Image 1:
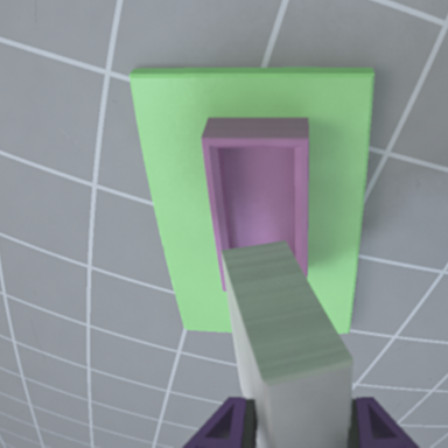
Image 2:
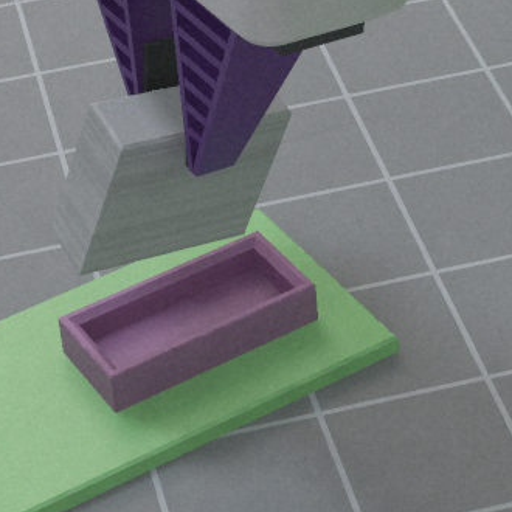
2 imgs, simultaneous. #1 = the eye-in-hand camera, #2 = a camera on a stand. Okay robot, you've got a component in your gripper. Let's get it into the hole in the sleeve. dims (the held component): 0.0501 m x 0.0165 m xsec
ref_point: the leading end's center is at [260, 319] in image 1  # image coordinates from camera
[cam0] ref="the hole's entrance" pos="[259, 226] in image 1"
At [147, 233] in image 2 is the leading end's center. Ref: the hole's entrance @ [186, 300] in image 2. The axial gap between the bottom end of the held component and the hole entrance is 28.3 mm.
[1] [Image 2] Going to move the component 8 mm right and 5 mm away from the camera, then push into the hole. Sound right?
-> No. Tilt the component's back end 19° left and 10° away from the camera, pivoting on its leading end. Then make that move, and push it straight in.
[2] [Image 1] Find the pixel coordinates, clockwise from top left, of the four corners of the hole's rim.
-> [216, 151], [294, 151], [295, 286], [232, 285]
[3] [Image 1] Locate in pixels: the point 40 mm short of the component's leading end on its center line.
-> [302, 427]
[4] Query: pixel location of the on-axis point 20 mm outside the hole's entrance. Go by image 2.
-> [180, 242]
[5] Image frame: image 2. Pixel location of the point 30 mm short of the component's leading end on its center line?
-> [176, 154]
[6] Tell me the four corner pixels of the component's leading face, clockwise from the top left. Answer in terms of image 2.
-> [54, 232], [211, 195], [238, 234], [80, 274]
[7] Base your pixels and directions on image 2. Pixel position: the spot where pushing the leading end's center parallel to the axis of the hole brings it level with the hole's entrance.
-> [158, 317]
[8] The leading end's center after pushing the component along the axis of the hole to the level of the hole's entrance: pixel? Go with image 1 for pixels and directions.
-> [265, 249]
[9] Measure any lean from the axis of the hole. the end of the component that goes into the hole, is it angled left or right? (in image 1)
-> left
